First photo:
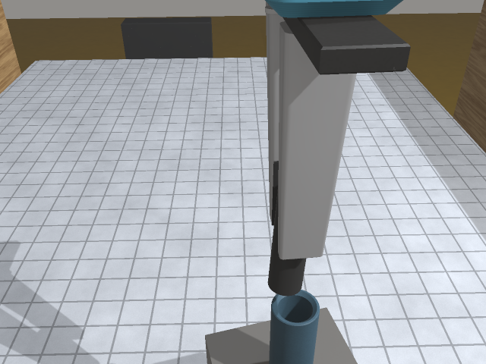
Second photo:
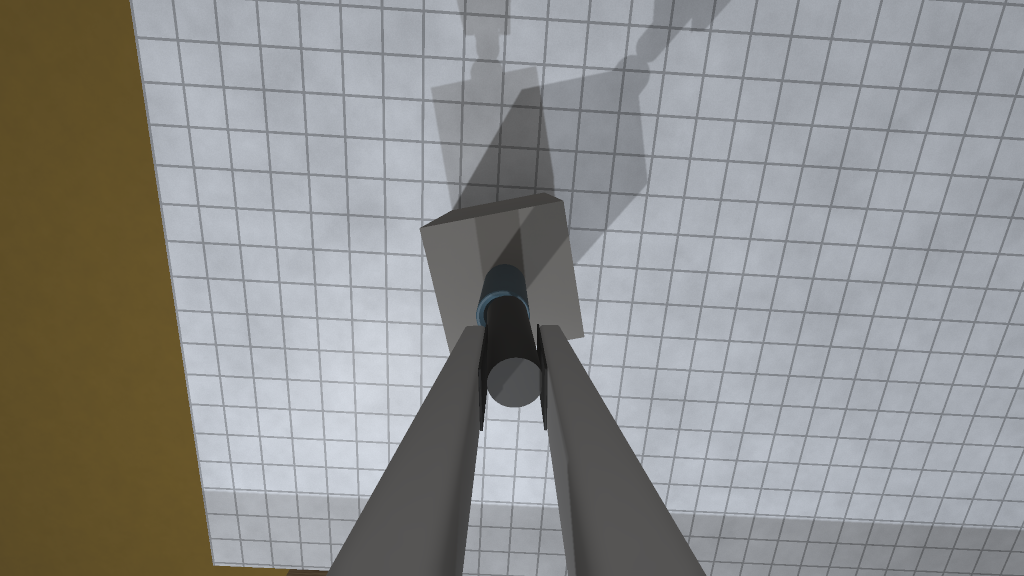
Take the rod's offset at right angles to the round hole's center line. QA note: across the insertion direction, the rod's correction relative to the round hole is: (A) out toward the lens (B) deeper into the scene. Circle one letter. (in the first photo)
A
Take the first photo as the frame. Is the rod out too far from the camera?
Yes
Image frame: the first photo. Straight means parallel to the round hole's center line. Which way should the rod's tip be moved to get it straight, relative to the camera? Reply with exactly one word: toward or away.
away
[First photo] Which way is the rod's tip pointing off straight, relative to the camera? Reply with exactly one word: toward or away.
toward
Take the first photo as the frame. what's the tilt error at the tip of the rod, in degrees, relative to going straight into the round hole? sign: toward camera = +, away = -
+3.8°
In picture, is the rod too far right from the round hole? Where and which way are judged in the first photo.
No
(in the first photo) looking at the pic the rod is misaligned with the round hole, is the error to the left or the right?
to the left
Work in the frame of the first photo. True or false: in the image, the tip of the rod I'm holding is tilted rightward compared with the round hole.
False
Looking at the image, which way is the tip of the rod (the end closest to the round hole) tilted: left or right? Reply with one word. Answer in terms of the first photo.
left
